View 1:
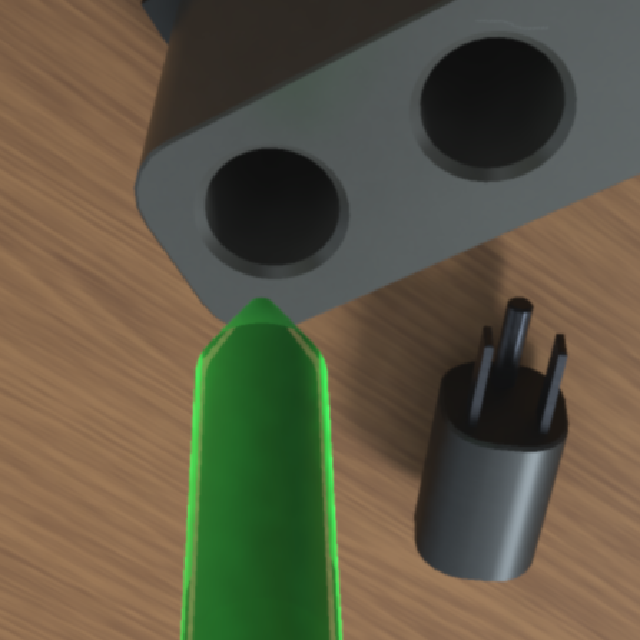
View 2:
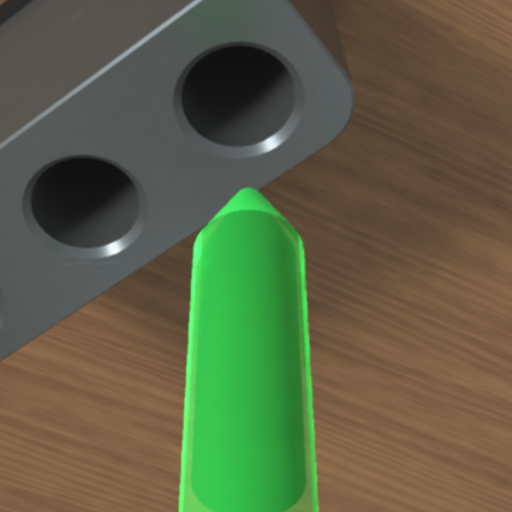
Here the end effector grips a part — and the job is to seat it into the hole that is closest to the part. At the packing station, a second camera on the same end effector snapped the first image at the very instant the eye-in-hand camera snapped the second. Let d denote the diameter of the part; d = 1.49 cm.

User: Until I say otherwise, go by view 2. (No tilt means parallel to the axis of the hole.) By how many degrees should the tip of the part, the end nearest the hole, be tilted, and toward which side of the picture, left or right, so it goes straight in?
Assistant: 3.4° to the left
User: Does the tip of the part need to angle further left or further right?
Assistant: Further left
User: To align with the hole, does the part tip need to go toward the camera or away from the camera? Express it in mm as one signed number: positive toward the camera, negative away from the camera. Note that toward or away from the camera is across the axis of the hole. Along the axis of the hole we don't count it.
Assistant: 1.8
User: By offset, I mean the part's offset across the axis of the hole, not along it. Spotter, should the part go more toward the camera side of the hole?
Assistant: Yes
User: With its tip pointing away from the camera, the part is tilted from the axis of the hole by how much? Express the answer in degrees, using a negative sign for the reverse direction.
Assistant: -0.8
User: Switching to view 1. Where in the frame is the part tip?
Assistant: (261, 310)
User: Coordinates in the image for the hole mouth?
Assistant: (271, 213)
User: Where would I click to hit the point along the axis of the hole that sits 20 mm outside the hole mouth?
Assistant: (262, 299)
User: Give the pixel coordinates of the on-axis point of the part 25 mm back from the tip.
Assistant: (261, 442)
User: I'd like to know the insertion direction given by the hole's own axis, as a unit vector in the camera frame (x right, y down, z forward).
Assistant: [0.06, -0.64, 0.76]
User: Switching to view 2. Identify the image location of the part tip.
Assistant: (248, 198)
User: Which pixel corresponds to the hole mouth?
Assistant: (238, 101)
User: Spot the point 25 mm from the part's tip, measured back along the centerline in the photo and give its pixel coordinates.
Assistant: (248, 309)
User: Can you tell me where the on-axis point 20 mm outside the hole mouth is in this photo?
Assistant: (246, 169)
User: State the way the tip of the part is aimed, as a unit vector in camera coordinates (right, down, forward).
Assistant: [0.00, -0.63, 0.77]
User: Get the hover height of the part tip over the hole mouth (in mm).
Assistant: 25.1
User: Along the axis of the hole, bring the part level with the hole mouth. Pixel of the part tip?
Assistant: (239, 111)
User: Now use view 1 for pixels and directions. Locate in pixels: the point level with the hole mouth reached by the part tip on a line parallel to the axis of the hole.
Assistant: (272, 201)
